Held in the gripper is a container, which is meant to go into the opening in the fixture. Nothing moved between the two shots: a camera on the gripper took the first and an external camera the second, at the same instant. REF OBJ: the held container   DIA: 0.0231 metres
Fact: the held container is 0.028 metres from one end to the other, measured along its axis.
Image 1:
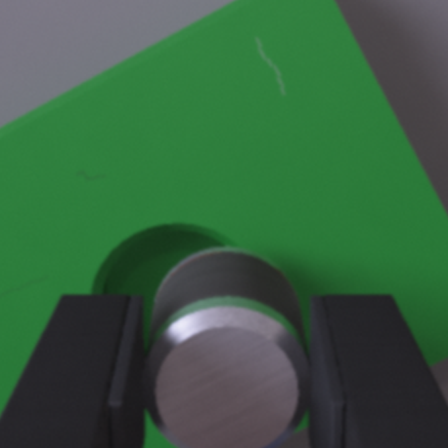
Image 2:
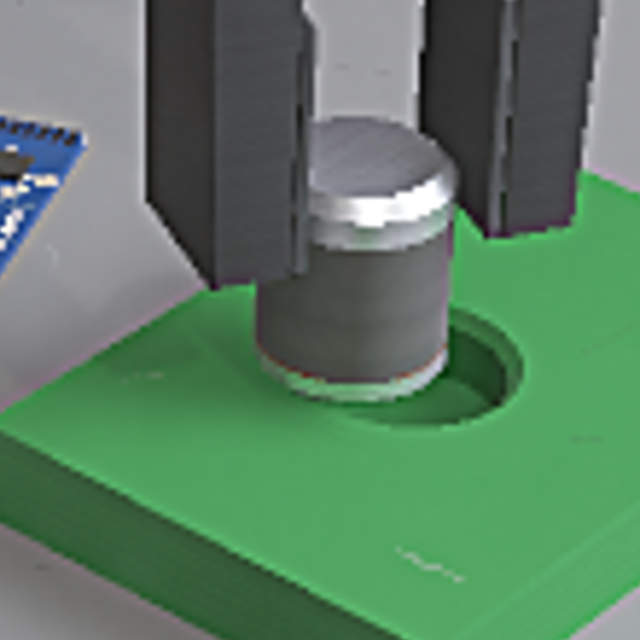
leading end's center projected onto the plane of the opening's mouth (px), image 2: [347, 372]
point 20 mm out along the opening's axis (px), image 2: [415, 219]
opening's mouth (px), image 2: [406, 361]
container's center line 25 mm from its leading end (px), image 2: [359, 182]
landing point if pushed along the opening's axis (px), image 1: [226, 308]
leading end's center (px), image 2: [348, 361]
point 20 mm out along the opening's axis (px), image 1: [172, 360]
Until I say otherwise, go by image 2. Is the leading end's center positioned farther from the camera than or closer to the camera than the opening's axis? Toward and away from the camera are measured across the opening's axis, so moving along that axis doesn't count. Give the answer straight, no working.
closer
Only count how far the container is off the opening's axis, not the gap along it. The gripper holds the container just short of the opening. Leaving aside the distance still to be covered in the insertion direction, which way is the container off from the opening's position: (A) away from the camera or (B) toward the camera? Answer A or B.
B
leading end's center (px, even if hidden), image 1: [226, 311]
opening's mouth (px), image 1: [178, 307]
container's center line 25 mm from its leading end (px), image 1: [226, 381]
